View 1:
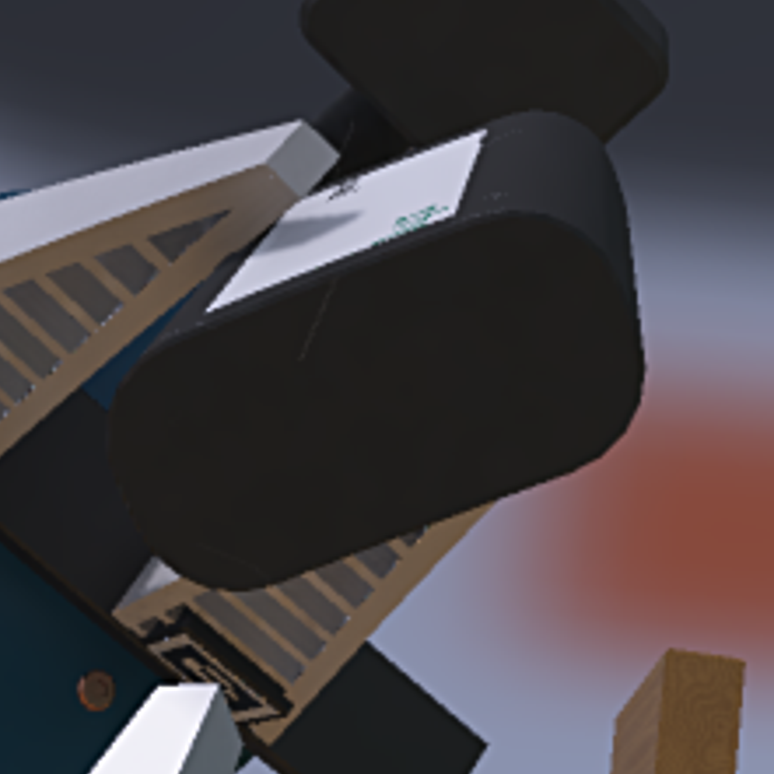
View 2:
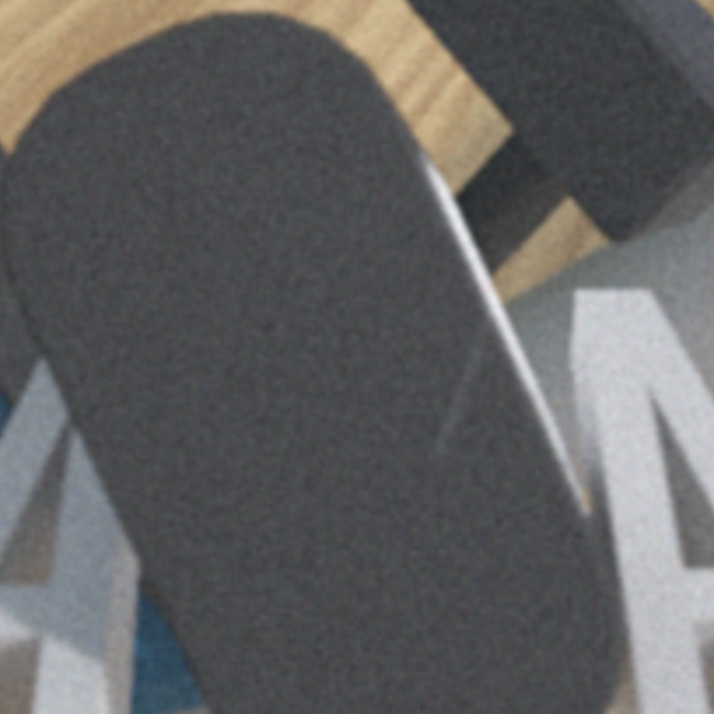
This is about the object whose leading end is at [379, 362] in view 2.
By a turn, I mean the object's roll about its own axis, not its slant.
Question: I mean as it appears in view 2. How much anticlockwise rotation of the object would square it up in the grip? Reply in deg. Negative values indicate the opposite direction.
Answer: -24
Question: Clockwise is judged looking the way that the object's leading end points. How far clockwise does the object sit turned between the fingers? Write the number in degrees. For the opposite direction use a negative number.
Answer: -24
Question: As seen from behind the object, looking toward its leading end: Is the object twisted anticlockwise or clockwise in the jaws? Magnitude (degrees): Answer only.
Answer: Anticlockwise, 24°
